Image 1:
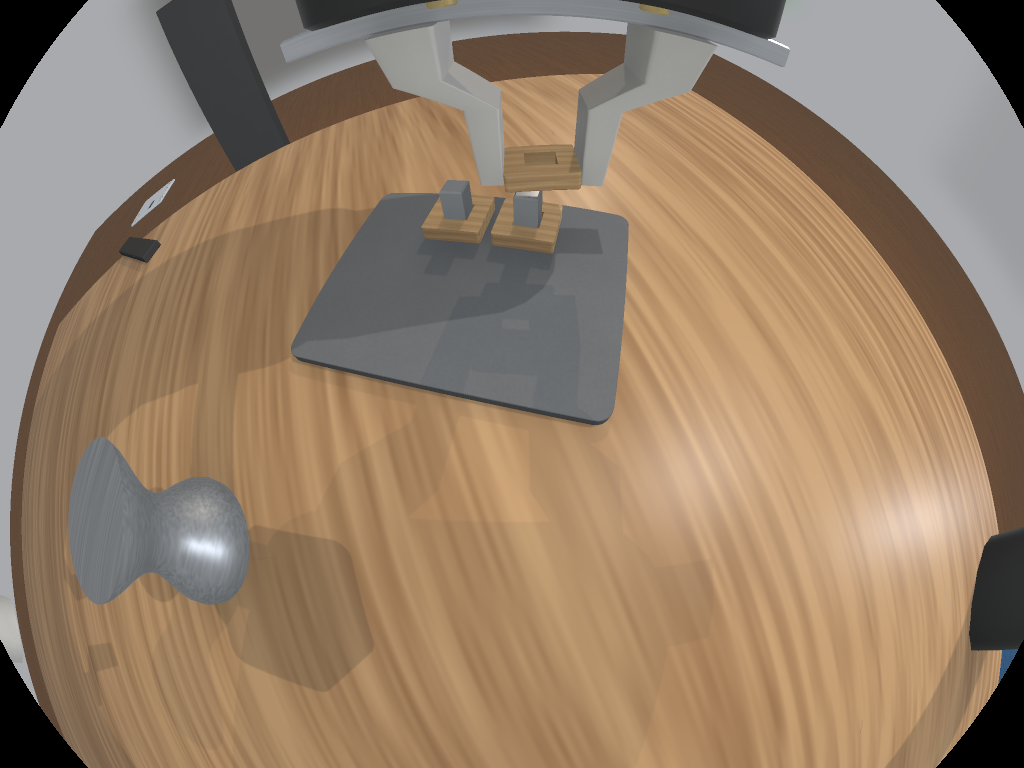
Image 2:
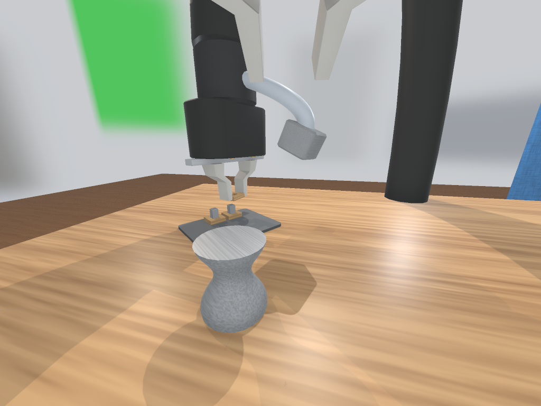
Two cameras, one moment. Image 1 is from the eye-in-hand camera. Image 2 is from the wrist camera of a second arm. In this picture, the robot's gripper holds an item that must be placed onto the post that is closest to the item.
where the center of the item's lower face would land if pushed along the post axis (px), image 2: (234, 204)
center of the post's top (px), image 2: (231, 204)

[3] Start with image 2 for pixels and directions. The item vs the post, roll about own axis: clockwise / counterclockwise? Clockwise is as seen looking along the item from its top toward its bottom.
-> counterclockwise

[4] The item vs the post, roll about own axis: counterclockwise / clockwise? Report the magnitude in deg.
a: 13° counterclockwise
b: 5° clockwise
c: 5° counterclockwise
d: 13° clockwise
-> a
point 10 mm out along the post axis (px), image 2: (230, 196)

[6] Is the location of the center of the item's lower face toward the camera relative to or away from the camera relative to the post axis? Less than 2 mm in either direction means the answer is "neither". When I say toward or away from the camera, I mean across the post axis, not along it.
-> neither

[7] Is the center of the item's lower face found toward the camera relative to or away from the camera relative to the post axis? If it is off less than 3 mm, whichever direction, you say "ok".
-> ok
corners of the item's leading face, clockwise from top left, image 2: (223, 200), (234, 195), (245, 196), (234, 201)
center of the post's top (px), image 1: (528, 191)
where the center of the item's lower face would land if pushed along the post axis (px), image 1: (540, 196)
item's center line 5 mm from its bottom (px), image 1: (540, 158)

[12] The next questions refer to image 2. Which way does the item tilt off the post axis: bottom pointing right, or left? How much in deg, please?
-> right, 6°

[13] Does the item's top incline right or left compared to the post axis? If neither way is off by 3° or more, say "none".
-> left
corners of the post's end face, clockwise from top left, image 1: (519, 184), (540, 187), (536, 198), (514, 196)
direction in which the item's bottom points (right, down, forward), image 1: [0.10, 0.49, 0.87]
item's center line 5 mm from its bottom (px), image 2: (233, 194)
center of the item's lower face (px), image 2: (234, 198)
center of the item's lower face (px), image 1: (541, 174)

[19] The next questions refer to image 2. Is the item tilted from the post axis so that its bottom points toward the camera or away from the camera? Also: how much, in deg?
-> toward, 1°
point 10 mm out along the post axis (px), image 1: (527, 163)

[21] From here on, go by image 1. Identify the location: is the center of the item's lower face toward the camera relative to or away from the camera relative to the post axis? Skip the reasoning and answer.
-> toward

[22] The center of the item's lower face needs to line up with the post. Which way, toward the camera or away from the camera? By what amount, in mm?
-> away, 2.5 mm
